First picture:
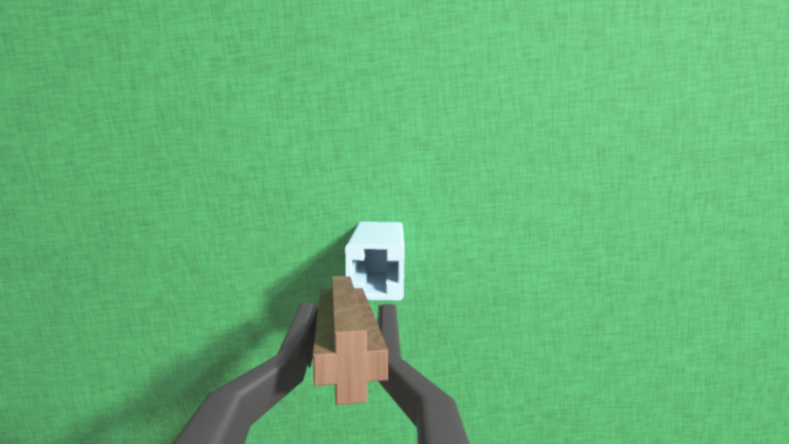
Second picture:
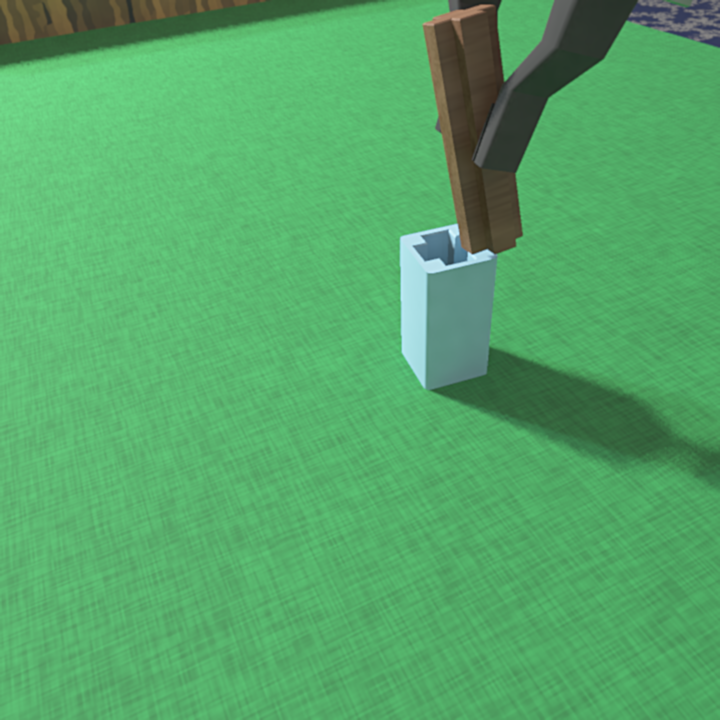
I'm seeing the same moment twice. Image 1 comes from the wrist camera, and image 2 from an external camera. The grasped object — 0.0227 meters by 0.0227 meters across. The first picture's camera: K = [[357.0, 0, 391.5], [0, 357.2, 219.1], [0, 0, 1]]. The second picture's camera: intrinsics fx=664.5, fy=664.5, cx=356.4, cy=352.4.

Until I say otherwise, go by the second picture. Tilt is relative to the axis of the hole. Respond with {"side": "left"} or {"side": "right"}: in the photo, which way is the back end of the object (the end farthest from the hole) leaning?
{"side": "left"}
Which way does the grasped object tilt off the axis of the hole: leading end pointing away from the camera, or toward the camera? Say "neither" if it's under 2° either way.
Toward
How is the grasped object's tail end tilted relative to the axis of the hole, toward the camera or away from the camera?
Away
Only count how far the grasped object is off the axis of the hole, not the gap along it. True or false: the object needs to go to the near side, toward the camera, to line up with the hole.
False
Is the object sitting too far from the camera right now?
No
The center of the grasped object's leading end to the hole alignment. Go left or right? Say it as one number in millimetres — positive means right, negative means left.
-18.1
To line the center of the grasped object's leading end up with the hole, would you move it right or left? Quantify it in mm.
18.1 mm left
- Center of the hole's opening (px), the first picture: x=374, y=272
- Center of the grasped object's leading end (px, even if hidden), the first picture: x=341, y=297
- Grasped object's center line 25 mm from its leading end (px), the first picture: x=343, y=310
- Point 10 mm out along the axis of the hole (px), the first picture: x=373, y=278
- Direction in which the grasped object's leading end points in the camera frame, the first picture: [-0.17, -0.04, 0.98]
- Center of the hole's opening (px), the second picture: x=447, y=246
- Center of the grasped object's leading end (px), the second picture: x=492, y=242
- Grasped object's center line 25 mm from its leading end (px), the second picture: x=483, y=183
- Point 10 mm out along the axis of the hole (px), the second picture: x=448, y=226
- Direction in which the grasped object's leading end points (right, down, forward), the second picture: [0.24, 0.82, 0.52]
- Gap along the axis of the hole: 8.7 mm
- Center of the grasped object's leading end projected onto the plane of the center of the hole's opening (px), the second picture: x=490, y=261
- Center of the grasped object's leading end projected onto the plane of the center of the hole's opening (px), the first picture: x=344, y=291
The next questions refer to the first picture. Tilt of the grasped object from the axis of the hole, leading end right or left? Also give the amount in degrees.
8° left
